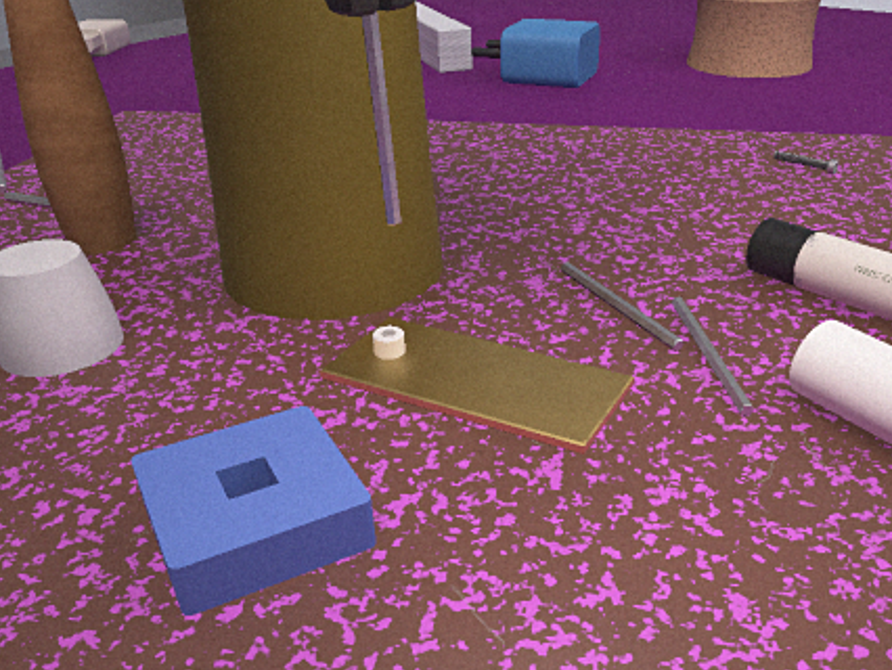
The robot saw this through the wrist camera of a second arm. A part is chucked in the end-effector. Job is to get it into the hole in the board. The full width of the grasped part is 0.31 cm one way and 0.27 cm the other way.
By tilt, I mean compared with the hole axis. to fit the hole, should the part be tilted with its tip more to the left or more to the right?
left
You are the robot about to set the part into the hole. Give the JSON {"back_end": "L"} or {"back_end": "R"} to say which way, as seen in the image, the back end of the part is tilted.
{"back_end": "L"}
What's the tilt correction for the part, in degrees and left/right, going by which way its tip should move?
2° left
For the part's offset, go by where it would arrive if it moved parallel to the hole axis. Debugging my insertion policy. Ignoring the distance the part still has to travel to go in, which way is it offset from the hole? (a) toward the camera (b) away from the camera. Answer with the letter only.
a
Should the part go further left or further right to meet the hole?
left
